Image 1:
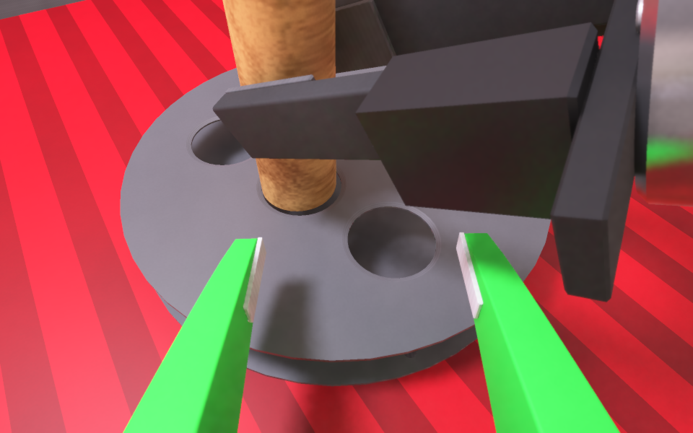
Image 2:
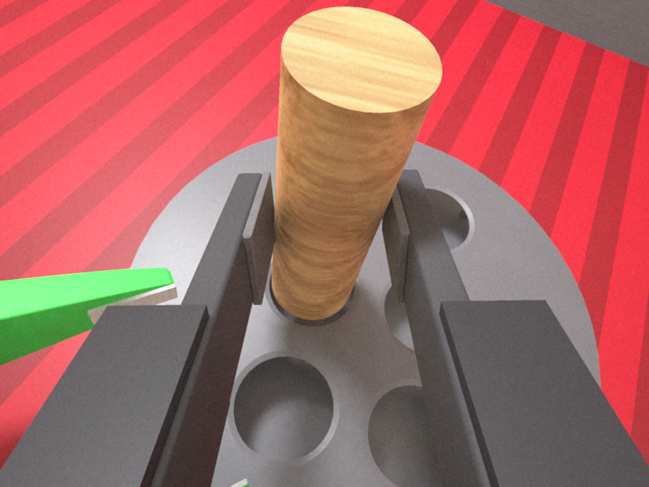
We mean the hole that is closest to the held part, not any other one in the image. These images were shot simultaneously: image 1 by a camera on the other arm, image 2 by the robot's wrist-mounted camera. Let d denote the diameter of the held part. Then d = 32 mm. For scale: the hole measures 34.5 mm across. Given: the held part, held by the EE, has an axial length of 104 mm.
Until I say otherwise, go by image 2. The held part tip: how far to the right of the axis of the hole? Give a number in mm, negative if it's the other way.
-0.6
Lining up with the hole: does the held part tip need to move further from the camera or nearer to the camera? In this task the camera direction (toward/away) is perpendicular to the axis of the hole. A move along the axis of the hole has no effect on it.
Nearer
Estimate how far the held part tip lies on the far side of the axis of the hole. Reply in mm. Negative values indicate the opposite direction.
1.0
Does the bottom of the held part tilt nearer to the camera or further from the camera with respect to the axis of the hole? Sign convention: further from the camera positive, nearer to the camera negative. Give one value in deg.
0
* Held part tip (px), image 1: (299, 183)
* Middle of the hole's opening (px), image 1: (301, 183)
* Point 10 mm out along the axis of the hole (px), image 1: (300, 166)
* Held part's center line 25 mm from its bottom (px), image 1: (294, 137)
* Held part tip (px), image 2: (311, 282)
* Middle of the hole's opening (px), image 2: (312, 284)
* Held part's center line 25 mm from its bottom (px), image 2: (318, 251)
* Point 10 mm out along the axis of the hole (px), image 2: (315, 273)
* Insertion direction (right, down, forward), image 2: [-0.12, 0.51, 0.85]
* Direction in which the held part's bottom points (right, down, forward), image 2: [-0.12, 0.51, 0.85]
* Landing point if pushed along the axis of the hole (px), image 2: (311, 282)
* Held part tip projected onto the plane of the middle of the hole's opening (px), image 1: (299, 183)
